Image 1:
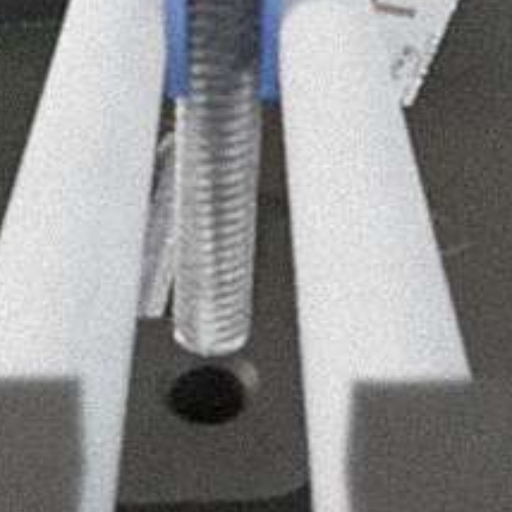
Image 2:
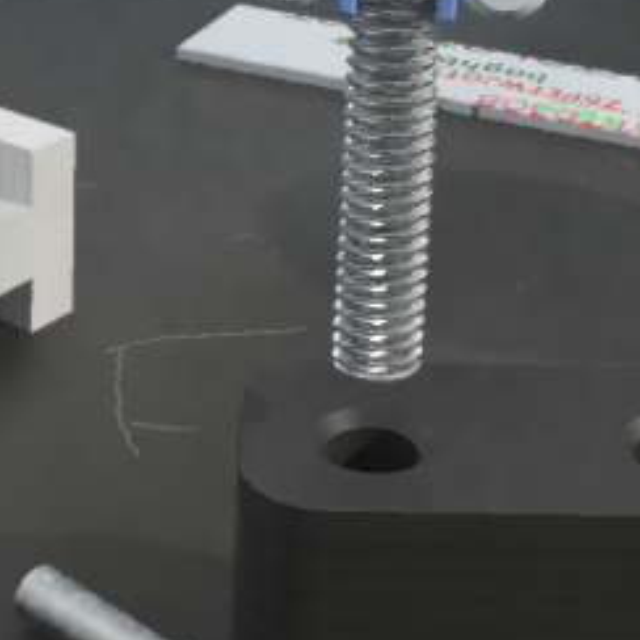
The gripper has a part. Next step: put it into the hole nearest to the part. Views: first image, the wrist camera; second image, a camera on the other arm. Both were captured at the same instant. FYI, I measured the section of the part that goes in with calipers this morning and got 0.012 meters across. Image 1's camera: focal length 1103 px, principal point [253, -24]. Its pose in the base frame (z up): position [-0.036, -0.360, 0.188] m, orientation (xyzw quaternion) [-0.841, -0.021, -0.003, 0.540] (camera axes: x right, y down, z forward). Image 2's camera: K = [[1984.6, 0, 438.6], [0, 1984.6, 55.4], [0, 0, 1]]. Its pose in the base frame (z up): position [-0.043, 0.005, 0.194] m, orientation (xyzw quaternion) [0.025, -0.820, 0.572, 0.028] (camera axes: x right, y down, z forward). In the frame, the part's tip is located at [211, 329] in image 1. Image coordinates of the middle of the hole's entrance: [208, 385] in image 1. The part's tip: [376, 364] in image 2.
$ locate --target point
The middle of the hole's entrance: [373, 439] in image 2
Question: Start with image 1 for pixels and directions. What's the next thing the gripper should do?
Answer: Tilt the part's top 3° away from the camera, pivoting on its bottom. Then slide it straight in.
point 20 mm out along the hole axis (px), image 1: [210, 287]
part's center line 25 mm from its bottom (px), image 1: [215, 202]
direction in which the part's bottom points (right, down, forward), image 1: [-0.04, 0.89, 0.46]
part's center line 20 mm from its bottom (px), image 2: [384, 223]
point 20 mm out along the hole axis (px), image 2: [382, 305]
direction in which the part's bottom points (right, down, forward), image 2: [-0.06, 0.95, 0.30]
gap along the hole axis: 11.5 mm
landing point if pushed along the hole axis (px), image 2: [371, 440]
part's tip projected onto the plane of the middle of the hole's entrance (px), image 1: [210, 384]
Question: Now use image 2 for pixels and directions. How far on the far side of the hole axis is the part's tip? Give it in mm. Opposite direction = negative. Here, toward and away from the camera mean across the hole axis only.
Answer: -0.2
